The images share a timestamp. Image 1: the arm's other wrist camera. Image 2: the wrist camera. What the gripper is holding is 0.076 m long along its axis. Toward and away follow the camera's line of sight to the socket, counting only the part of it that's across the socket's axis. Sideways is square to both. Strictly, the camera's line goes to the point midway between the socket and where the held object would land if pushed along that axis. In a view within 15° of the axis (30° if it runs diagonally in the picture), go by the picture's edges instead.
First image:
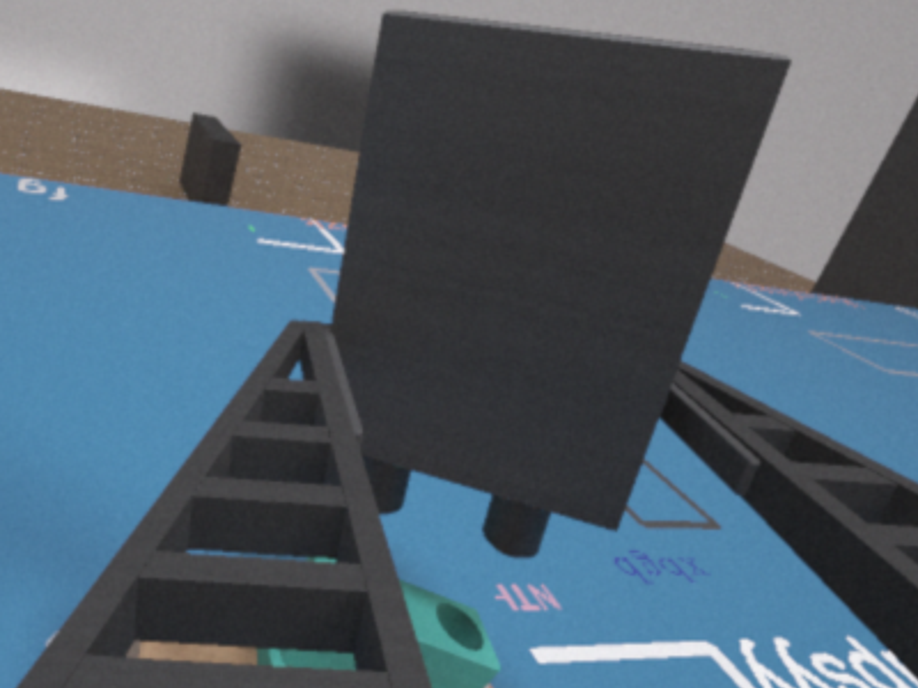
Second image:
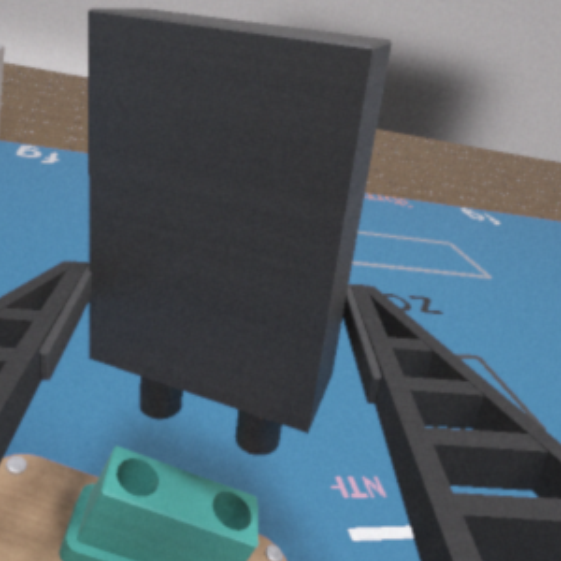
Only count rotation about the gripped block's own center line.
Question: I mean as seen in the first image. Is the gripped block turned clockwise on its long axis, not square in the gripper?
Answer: yes
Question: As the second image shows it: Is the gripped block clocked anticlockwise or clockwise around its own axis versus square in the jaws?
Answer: clockwise
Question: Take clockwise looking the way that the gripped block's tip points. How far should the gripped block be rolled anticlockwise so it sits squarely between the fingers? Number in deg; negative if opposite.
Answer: 21
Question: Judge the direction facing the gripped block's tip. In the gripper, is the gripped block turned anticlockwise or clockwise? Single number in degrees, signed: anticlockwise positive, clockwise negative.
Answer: 21
